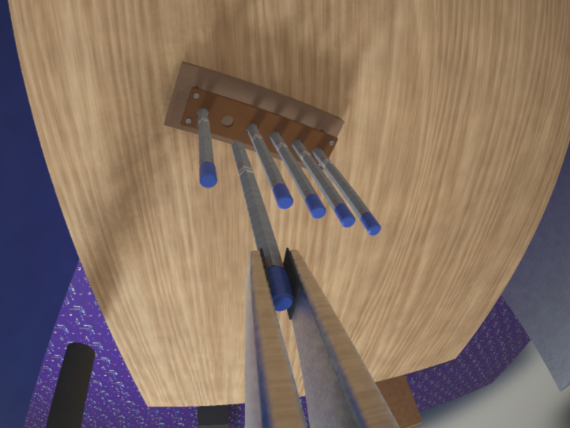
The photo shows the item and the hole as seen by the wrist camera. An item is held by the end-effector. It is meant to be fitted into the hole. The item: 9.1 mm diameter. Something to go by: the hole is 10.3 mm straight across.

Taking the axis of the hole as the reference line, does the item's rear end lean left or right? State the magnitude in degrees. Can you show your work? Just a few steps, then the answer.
Leading end at (235, 139)
50 mm back along its center line: (245, 170)
If it were straight, that would be at (245, 170)
The difference has a component of 0.0 px left
At about 1.75 px/mm, that's 0.0 / 1.75 = 0.0 mm
Its rear end leans asin(0.0 / 50) = 0° that way
Answer: 0 degrees

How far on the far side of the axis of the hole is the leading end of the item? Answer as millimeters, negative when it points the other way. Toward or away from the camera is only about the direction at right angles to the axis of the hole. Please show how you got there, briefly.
Leading end at (235, 139), hole at (227, 121)
Gap along the axis ≈ 49.2 mm
Pushed straight in, it lands at (228, 119)
Its miss has a component of 2.1 px closer to the camera
Scale that way ≈ 1.12 px/mm
Offset = 2.1 / 1.12 = 1.9 mm
Answer: -1.9

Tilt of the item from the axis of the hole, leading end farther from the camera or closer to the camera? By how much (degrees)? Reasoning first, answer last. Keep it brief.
If it were straight, the item would be seen about 22° from end-on
It's seen about 22° from end-on
Its rear end leans 22 - 22 = 0°
Answer: 0 degrees
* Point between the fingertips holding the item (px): (271, 264)
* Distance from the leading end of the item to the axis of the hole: 2.3 mm
